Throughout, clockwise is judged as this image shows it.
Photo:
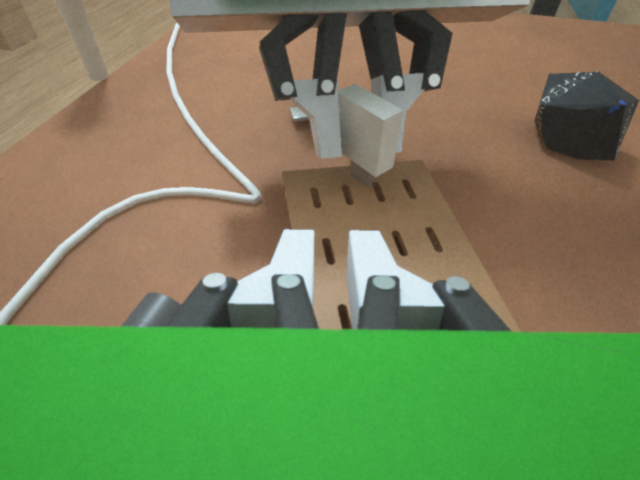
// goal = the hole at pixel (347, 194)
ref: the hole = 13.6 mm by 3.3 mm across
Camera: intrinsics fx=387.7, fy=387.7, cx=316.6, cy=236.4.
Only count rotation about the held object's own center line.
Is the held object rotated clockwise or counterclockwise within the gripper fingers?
Counterclockwise
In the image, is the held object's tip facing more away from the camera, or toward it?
Away
